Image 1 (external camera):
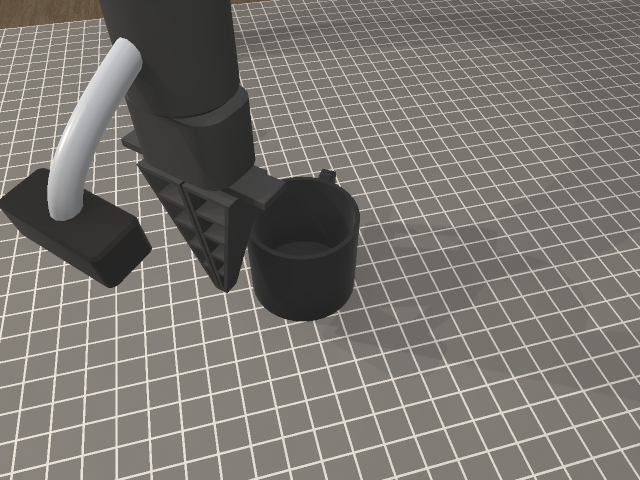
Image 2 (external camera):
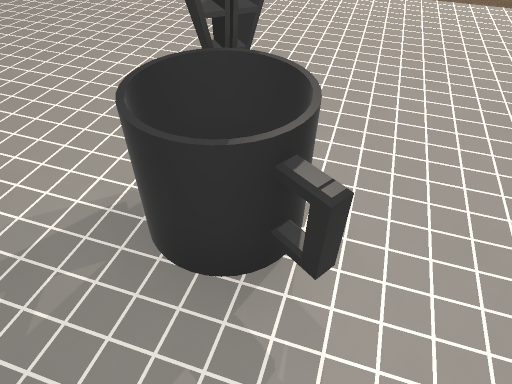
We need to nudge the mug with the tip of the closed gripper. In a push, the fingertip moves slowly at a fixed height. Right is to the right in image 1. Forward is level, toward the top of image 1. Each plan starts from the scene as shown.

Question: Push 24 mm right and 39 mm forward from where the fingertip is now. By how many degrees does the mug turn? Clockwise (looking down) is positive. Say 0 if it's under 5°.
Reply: 11

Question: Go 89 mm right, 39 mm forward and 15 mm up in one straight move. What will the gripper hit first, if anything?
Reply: The mug

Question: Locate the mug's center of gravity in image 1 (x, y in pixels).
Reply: (305, 249)

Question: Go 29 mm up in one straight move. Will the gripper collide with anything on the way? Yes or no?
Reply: No

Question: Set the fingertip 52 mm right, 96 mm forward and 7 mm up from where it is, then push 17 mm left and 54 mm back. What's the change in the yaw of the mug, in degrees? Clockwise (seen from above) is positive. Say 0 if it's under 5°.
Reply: -27

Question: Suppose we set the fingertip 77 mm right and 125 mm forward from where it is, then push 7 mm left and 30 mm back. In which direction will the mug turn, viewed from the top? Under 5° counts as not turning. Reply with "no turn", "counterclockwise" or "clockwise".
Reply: no turn
